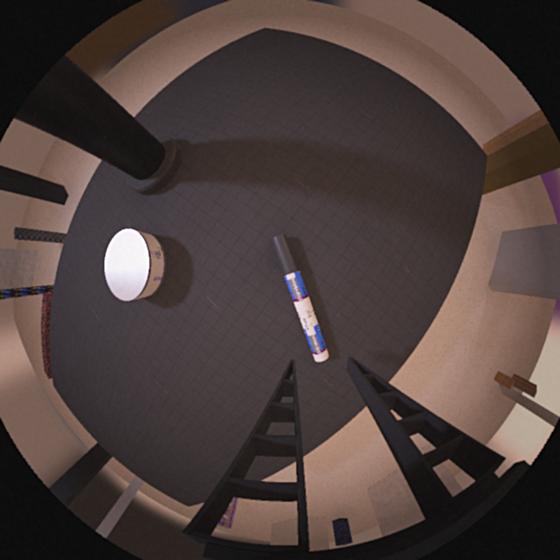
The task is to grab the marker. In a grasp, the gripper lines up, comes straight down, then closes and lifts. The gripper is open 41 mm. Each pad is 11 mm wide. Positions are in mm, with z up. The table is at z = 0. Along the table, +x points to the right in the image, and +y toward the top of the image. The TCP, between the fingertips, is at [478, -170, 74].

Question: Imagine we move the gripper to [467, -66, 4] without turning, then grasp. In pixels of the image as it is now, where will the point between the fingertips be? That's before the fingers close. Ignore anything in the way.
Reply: [301, 239]

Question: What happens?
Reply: A finger hits the marker on the way in.
